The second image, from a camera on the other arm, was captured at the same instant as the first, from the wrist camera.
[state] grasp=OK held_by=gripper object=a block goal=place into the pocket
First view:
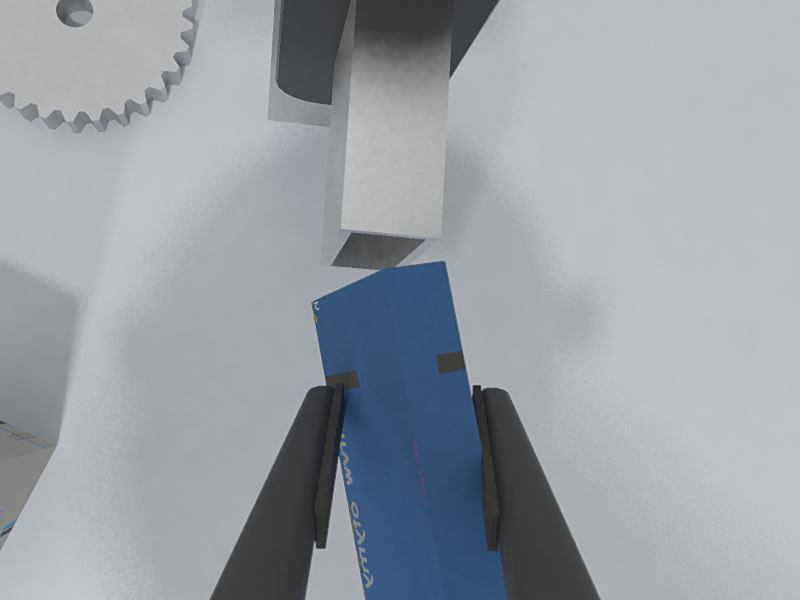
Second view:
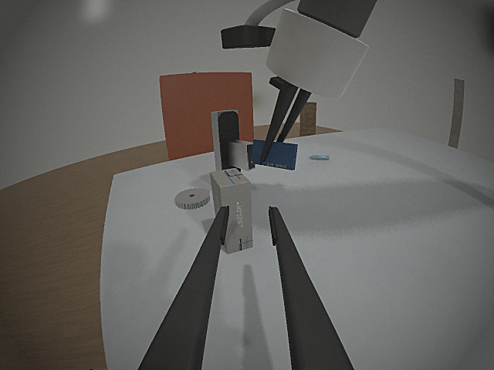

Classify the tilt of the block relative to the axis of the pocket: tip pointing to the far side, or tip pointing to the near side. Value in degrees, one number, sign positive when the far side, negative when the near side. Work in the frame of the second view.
-13
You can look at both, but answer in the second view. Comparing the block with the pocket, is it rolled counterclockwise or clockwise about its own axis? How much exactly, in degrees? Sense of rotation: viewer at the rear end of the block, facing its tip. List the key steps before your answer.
Across its tip, its midline runs from x=252, y=163 to x=255, y=139
Matched to the pocket, that would run from x=254, y=162 to x=253, y=139
So it's rolled about 15° clockwise
Answer: 15° clockwise
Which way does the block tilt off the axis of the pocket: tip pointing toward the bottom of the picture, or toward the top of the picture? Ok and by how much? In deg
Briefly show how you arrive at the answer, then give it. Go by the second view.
Tip at x=254, y=151
50 mm back along its center line: x=288, y=156
If it were straight, that would be at x=284, y=158
The difference has a component of 3.7 px toward the top of the picture
At about 0.82 px/mm, that's 3.7 / 0.82 = 4.5 mm
Its rear end leans asin(4.5 / 50) = 5° that way, so its tip points toward the bottom of the picture
Answer: 5° down
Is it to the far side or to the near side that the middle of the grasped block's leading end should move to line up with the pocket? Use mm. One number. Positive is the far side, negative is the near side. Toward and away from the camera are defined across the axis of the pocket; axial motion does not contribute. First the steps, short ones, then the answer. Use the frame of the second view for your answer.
The second view: tip at x=254, y=151, pocket at x=251, y=157
The first view: tip at x=371, y=282, pocket at x=373, y=254
Let g be the gap along the axis, d the offset away from the second view's camera, and s the offset downward in the second view
s ≈ -8.4 mm
In the second view it looks 1.4 mm out along the axis: 0.73 g + 0.68 d + 0.01 s = 1.4
In the first view it looks 0.1 mm across the axis (right is positive): 0.87 d - 0.5 s = 0.1
Solving: g = 6.4 mm, d = -4.7 mm
Answer: 4.7
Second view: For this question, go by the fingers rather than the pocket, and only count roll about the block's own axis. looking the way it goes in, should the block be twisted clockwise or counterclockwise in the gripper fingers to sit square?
counterclockwise
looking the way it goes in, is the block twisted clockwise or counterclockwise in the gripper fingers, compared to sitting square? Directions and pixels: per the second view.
clockwise
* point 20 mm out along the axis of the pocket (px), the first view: x=366, y=367
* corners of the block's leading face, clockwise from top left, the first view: x=311, y=301, x=382, y=268, x=445, y=260, x=363, y=293
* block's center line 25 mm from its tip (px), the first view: x=400, y=434
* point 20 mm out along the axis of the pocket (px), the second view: x=262, y=159
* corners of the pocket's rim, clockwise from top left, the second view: x=247, y=146, x=254, y=144, x=254, y=167, x=248, y=169
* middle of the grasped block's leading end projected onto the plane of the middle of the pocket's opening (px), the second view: x=250, y=150
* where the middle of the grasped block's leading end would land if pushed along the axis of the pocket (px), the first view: x=374, y=243
